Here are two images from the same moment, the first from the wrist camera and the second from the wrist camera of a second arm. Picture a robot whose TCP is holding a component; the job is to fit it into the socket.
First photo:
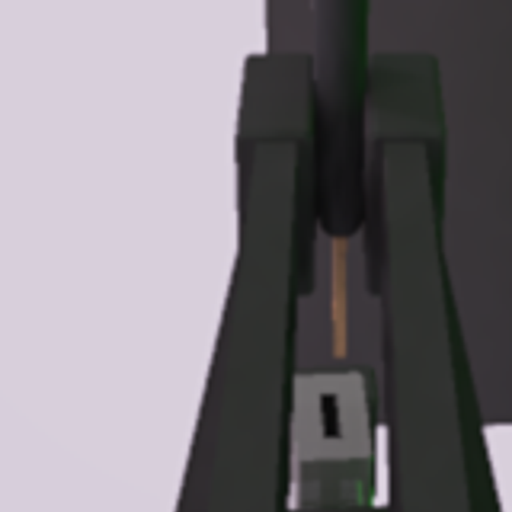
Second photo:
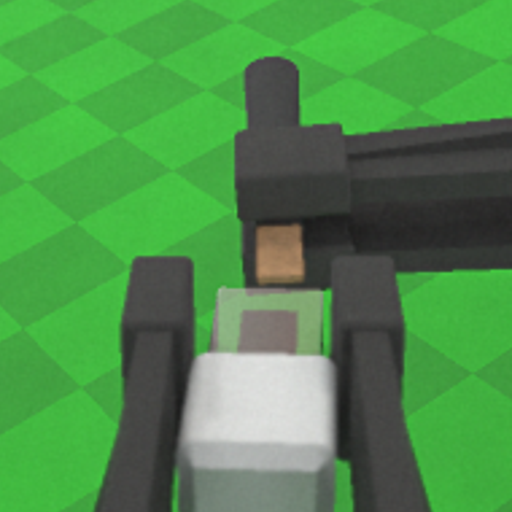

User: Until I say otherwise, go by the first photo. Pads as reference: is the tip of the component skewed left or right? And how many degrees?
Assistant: 0 degrees

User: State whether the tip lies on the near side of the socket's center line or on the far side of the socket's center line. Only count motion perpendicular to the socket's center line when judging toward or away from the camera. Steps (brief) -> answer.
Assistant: The first photo: tip at (339, 339), socket at (330, 415)
The second photo: tip at (280, 279), socket at (270, 316)
Let g be the gap along the axis, d the offset away from the first photo's camera, and s the offset to the right in the first photo
s ≈ 0.9 mm
In the first photo it looks 7.9 mm out along the axis: 0.73 g + 0.69 d = 7.9
In the second photo it looks 1.0 mm across the axis (right is positive): -0.99 d + 0.15 s = 1.0
Solving: g = 11.6 mm, d = -0.9 mm
Answer: near side

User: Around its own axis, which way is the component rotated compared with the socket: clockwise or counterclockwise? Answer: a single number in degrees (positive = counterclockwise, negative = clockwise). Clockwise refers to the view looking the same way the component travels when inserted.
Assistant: -3

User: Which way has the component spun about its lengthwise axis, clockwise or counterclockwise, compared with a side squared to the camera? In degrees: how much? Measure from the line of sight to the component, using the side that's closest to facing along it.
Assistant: counterclockwise, 2 degrees

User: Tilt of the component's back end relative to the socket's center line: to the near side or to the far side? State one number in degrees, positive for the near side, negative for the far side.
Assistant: -3

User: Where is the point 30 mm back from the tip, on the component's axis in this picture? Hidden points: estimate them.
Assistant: (340, 89)

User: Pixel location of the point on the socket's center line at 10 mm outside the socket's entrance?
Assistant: (330, 345)

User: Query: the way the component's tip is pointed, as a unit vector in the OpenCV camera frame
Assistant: [0.01, 0.88, 0.48]

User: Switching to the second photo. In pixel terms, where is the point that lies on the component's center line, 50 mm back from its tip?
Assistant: (274, 138)

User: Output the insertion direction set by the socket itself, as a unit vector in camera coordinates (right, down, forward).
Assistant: [-0.05, 0.45, -0.89]

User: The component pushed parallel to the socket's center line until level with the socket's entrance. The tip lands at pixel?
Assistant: (277, 323)

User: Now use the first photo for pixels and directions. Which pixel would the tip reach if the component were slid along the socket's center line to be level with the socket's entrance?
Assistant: (338, 420)

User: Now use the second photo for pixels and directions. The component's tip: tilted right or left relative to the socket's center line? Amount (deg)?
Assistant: right, 3 degrees

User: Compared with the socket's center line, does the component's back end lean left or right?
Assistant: left

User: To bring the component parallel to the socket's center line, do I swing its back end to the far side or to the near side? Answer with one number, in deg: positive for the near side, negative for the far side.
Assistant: 0

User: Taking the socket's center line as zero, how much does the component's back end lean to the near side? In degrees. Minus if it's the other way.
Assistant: 0
